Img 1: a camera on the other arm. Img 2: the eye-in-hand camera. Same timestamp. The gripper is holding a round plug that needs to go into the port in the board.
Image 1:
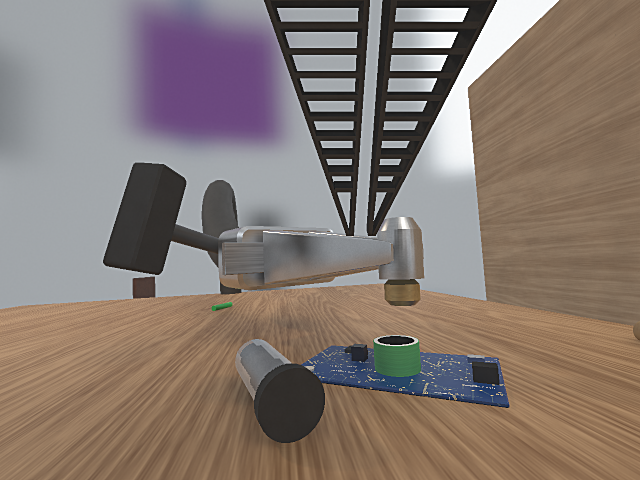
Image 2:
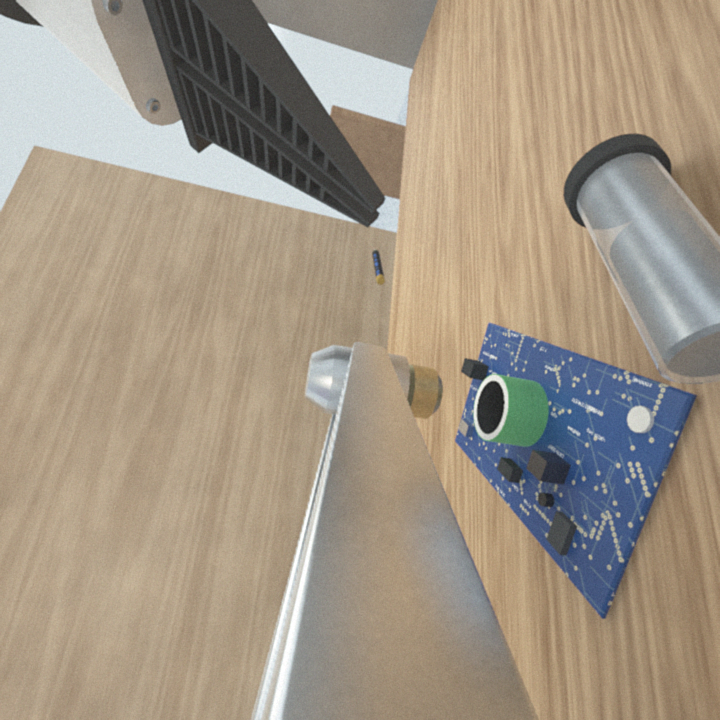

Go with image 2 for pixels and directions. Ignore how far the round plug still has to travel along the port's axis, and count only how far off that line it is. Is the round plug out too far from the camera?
Yes

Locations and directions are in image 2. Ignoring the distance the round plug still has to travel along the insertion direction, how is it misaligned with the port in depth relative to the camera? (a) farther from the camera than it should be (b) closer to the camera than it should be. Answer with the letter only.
a

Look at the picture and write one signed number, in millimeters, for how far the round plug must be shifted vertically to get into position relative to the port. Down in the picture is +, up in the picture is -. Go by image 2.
+1.4 mm

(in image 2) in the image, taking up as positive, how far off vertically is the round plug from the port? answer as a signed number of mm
+1.4 mm
